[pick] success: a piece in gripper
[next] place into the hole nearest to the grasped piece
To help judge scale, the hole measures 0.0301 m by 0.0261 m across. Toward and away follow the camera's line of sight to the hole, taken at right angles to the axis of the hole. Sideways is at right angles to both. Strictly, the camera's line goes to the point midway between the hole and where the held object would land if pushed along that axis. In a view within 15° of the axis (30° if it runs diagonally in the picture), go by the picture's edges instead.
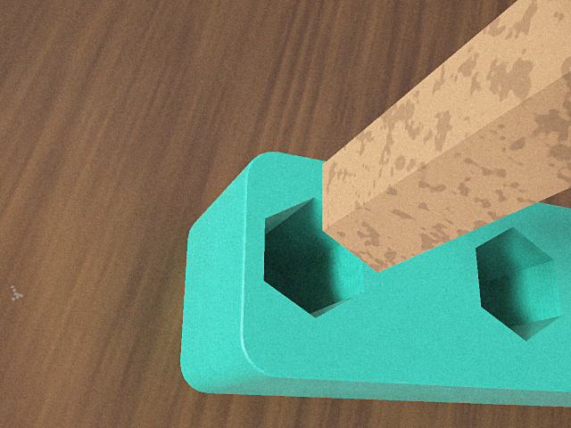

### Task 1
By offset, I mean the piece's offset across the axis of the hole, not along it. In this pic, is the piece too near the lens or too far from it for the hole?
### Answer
Too near

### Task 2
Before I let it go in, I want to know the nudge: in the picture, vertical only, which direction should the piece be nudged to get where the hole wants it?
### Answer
Down

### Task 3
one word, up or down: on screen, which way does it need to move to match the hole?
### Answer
down

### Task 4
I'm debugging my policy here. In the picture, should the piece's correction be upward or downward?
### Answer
Downward
